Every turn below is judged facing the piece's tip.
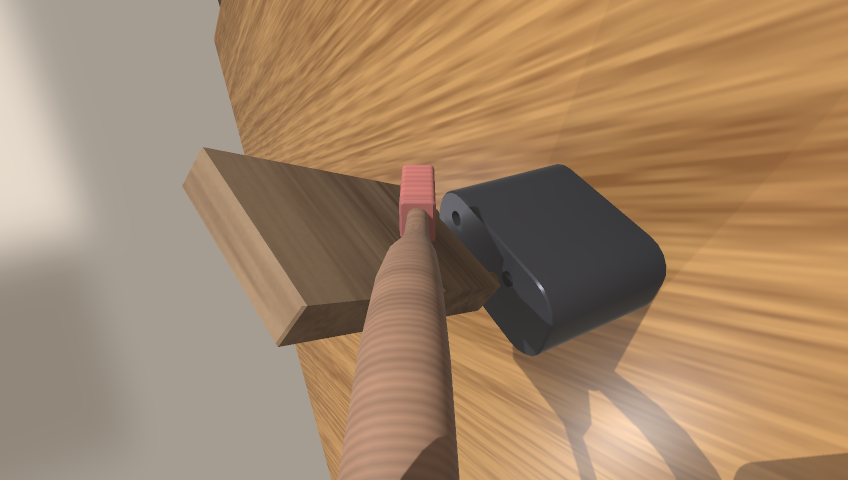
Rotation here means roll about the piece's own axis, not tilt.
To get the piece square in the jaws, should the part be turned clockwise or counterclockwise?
clockwise
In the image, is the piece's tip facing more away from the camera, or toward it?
away
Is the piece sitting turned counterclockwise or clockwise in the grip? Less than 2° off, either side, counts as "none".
counterclockwise
